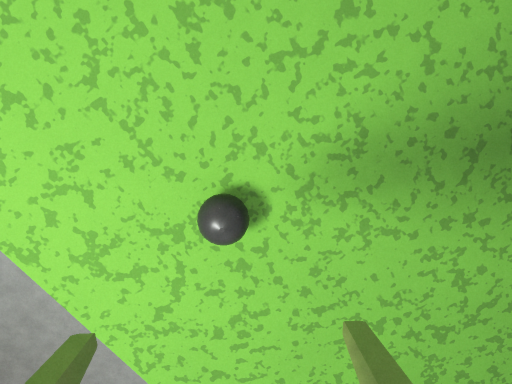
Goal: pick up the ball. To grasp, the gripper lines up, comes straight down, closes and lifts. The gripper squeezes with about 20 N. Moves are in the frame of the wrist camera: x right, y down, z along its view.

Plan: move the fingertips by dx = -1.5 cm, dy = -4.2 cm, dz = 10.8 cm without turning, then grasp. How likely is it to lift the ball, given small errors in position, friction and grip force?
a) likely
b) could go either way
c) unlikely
c

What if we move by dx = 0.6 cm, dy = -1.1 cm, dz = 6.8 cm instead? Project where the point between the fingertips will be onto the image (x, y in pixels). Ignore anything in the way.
[245, 258]

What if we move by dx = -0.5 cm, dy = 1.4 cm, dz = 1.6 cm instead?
[214, 348]

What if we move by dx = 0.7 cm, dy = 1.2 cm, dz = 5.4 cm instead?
[247, 309]

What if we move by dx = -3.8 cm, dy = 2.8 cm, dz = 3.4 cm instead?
[145, 359]

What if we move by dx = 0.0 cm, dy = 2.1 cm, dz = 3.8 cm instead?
[230, 340]

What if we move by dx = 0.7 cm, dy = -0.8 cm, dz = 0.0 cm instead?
[241, 310]

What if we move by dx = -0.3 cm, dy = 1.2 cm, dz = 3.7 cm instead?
[223, 324]
